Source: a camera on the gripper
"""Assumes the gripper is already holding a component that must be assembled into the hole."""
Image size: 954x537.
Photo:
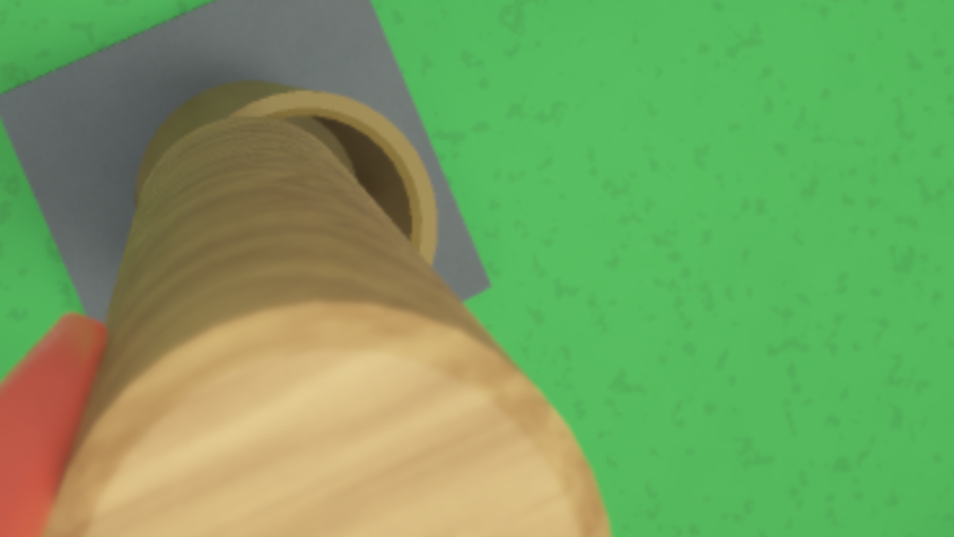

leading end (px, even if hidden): (248, 227)
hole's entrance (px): (305, 229)
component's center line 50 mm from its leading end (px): (264, 300)
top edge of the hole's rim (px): (305, 115)
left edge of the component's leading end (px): (150, 228)
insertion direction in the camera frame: [-0.22, 0.05, 0.97]
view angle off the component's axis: 9°
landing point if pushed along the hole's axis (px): (245, 225)
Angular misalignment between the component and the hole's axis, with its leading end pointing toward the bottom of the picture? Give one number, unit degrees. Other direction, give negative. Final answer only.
-1
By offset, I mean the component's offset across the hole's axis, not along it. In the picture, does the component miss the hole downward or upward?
It misses upward in the picture.
